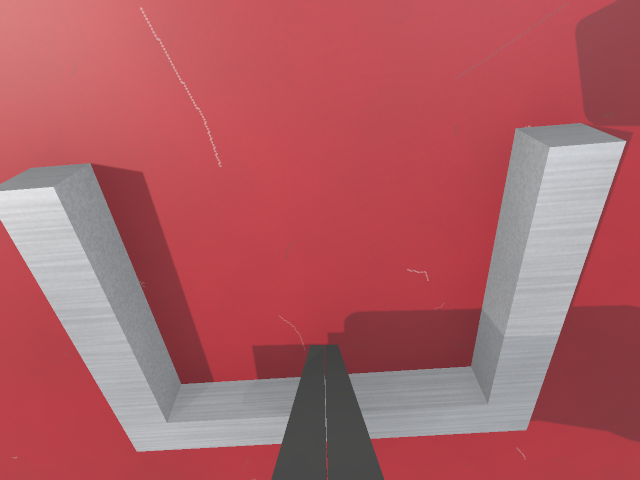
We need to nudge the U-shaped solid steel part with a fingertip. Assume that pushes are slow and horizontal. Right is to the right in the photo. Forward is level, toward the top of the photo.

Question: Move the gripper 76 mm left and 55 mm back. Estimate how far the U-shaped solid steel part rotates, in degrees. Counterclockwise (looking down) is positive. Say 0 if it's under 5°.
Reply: 9

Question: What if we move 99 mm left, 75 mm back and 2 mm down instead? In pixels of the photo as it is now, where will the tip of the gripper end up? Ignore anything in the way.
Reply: [88, 476]
